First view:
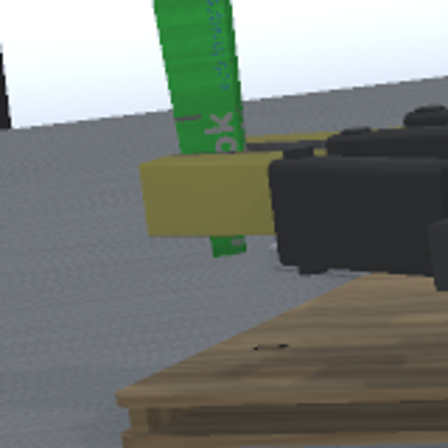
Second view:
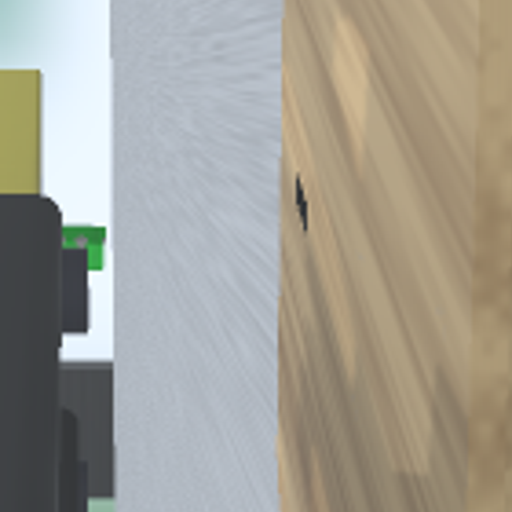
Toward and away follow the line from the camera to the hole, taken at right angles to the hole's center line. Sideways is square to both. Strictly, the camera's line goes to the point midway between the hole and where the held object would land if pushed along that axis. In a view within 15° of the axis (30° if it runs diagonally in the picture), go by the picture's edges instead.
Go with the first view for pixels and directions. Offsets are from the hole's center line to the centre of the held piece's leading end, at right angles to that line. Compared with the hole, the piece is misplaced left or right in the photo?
Left
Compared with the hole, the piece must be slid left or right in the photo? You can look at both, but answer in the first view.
Right
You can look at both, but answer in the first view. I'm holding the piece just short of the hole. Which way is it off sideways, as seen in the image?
Left.
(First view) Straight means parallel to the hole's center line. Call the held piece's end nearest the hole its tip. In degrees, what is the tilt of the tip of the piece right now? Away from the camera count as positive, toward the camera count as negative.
-2°
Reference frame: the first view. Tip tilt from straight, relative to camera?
2° toward the camera.
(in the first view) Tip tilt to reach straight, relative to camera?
2° away from the camera.
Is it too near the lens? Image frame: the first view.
Yes
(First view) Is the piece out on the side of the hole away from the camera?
No
